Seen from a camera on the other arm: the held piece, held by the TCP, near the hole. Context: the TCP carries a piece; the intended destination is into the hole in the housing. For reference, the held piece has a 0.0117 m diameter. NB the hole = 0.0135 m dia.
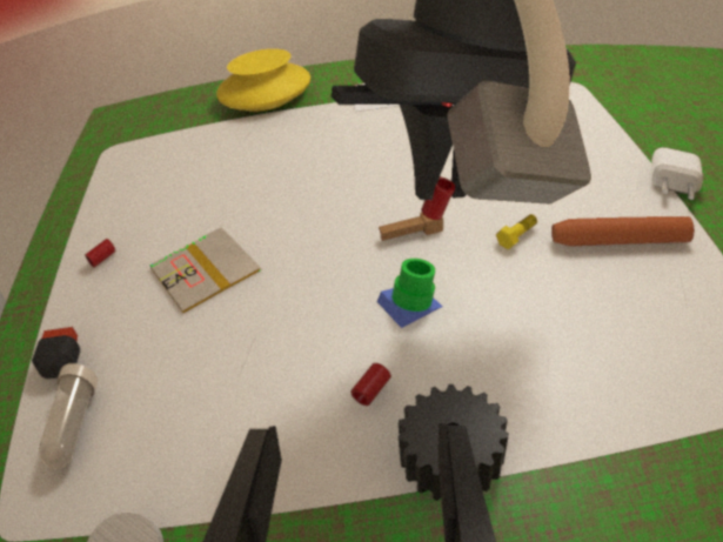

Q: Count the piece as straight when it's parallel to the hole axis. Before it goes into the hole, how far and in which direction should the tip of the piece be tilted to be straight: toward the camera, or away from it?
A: 10° toward the camera

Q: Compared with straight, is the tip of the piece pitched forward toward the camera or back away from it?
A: The tip is pitched back away from the camera.

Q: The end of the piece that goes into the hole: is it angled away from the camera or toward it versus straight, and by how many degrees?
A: Away from the camera, 10°

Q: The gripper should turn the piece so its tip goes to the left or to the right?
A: So the tip goes to the right.

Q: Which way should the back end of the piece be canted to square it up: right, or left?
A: It should be canted left.
